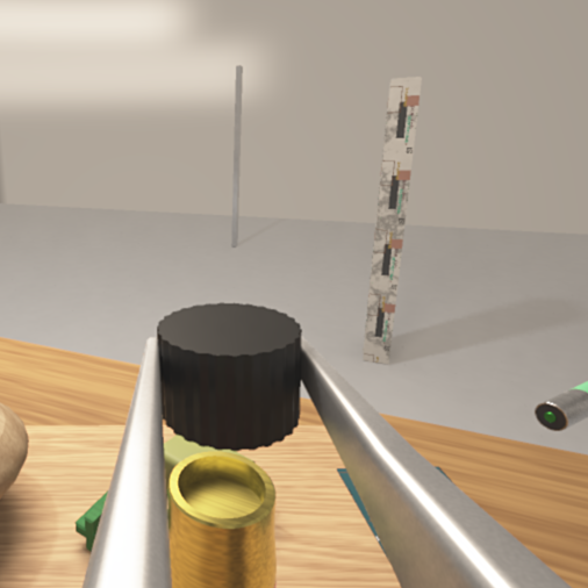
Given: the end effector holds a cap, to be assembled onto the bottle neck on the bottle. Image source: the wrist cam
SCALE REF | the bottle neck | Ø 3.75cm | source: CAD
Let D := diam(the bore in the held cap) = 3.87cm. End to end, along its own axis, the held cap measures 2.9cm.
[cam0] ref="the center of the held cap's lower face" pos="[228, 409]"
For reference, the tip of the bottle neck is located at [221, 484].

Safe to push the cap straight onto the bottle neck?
No. Swing the cap's tail end 2° to the right, pivoting on its bottom. Shift the cap 1.9 mm to the left and 4.1 mm away from the viewer. Then slide it straight on.
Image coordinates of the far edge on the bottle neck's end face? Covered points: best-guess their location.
[222, 451]
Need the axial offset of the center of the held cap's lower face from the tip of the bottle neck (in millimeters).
32.5 mm
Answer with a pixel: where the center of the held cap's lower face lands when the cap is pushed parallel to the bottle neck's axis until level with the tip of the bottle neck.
[226, 493]
